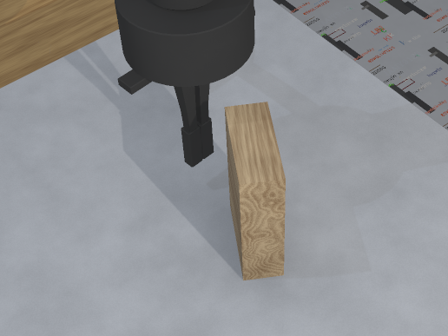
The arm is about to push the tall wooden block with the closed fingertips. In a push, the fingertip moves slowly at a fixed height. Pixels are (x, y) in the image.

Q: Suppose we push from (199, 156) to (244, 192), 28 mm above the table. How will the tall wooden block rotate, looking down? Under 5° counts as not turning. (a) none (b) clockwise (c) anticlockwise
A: b
